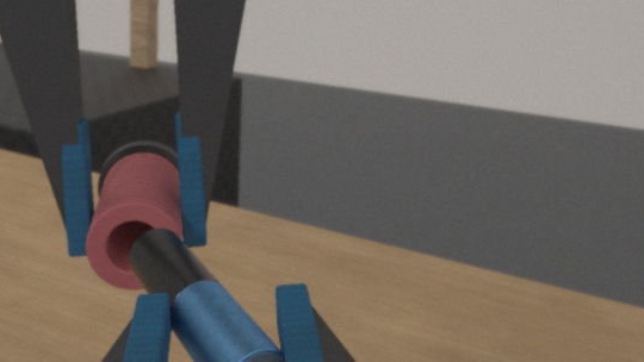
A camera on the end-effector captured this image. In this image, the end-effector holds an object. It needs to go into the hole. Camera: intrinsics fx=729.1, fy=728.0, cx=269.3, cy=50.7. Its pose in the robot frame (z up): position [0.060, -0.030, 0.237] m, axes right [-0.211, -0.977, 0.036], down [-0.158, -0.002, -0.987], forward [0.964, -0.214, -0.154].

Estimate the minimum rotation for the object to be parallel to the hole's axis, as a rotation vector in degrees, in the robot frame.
[1, -2, -21]
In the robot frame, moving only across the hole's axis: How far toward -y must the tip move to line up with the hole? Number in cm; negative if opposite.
-0.5
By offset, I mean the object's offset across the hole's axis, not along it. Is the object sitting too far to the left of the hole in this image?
No
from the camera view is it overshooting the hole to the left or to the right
to the right
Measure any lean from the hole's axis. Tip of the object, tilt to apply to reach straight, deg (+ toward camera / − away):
4°
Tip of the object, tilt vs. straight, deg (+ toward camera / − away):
-4°
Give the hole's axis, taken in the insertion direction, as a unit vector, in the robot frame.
[0.99, -0.11, 0.04]
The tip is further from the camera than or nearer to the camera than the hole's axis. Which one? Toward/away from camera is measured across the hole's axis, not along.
Nearer
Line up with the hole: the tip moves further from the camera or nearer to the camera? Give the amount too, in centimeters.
Further, 0.3 cm
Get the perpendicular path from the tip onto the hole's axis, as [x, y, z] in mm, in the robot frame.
[0.6, 4.5, -2.8]
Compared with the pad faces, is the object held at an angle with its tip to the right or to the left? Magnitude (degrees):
Left, 23°
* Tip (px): (155, 253)
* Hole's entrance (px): (134, 247)
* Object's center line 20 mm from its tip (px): (194, 303)
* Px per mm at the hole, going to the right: 5.1
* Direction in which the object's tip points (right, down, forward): [-0.46, -0.17, 0.87]
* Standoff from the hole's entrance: 0.8 cm
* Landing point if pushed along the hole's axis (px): (157, 234)
